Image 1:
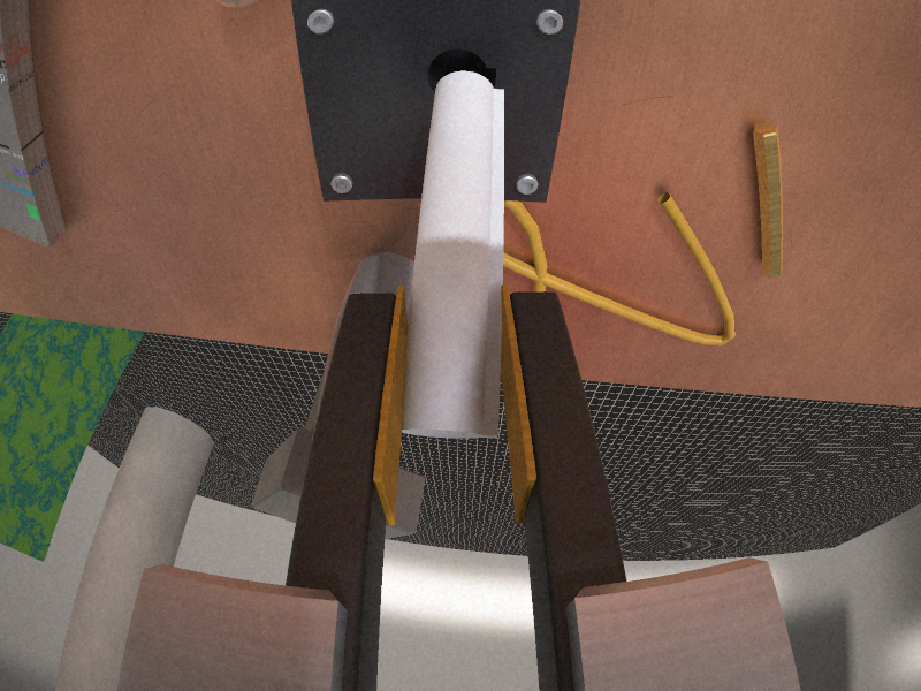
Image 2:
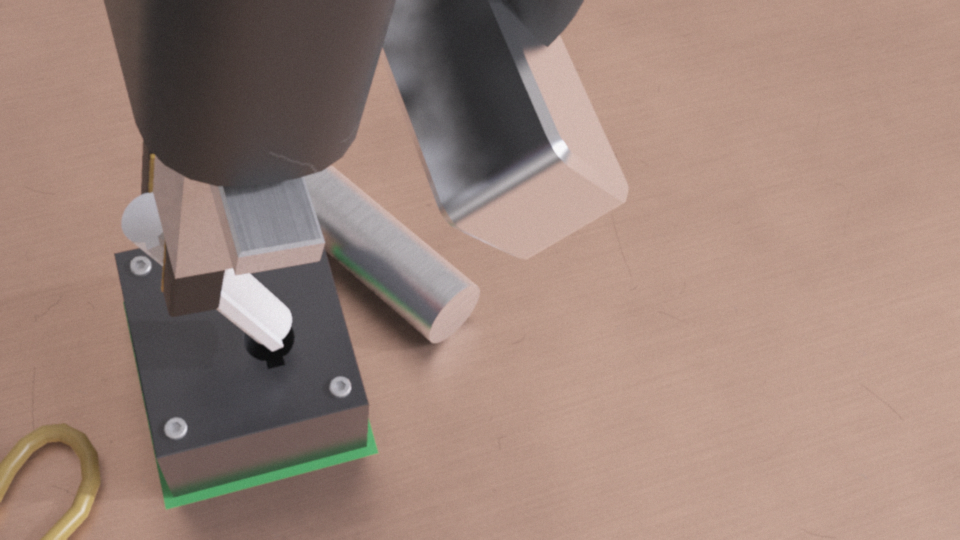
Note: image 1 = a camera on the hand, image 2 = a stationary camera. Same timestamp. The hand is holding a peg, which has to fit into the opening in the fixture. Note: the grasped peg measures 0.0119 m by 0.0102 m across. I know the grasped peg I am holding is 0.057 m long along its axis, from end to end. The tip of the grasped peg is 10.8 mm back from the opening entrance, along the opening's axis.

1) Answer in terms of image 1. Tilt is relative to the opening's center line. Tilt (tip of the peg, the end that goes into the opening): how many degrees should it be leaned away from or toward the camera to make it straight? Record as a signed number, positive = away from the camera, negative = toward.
20.1°
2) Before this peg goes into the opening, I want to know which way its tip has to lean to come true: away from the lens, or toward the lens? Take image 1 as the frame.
Away from the lens
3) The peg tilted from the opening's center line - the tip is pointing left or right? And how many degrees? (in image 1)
Right, 4.8°
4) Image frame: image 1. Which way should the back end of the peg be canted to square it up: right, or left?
It should be canted right.
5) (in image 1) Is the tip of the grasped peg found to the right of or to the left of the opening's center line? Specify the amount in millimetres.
Right, 1.2 mm
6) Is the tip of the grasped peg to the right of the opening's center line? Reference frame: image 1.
Yes
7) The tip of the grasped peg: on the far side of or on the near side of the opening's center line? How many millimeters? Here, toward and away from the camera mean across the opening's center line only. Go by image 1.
Near side, 0.6 mm
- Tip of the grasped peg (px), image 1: (464, 92)
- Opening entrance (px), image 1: (457, 76)
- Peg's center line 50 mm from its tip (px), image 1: (445, 377)
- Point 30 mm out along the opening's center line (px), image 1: (459, 144)
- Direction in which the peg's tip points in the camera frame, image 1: [0.05, -0.96, 0.29]
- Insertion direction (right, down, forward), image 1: [-0.02, -0.80, 0.60]
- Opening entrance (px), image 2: (268, 338)
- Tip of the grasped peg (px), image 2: (270, 323)
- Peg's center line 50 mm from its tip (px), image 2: (164, 233)
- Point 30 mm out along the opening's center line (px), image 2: (261, 283)
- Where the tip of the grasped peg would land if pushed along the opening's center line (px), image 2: (272, 341)
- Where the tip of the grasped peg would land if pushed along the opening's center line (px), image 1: (463, 73)
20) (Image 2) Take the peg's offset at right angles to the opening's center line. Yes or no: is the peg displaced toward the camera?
Yes
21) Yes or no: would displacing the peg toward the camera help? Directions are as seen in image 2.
No
